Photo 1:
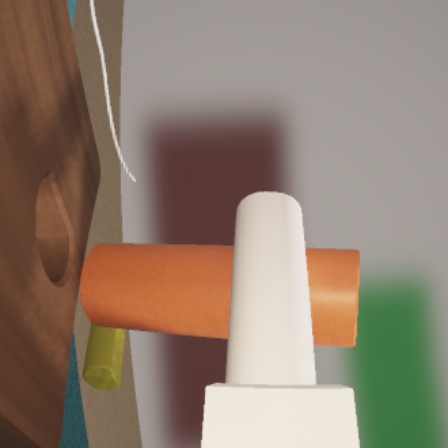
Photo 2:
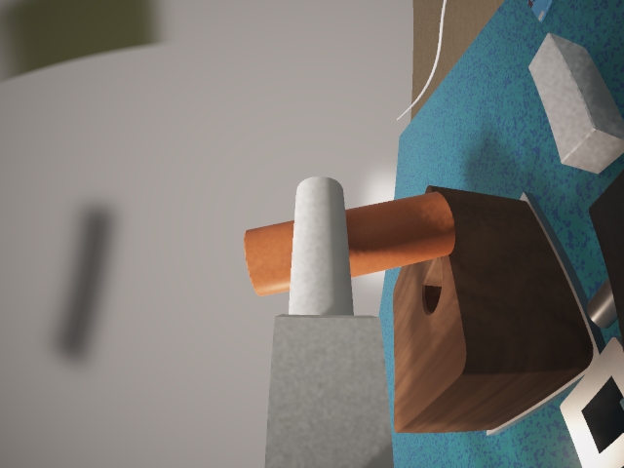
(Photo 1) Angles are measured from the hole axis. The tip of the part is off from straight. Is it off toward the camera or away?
away
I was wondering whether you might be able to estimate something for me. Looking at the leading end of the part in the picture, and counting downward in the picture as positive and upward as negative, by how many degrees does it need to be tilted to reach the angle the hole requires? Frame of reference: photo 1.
+5°
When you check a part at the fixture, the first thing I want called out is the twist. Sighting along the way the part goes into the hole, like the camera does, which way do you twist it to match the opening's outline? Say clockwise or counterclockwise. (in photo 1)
counterclockwise
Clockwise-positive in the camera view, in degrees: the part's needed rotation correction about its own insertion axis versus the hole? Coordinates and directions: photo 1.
-4°
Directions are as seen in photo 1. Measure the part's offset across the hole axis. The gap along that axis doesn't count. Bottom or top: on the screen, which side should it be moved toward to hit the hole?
top
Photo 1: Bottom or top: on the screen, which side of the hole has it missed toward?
bottom
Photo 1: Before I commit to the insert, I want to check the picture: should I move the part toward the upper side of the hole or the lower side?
Move it toward the upper side in the picture.
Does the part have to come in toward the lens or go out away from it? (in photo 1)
in
